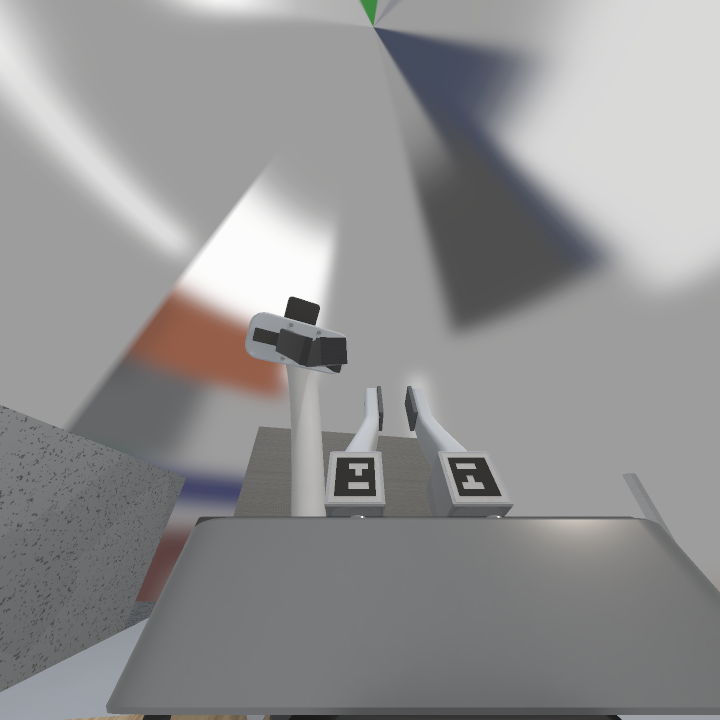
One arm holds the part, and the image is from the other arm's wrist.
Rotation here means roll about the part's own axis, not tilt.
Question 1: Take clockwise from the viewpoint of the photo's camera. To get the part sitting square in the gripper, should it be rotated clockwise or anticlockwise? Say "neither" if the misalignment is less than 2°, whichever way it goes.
clockwise
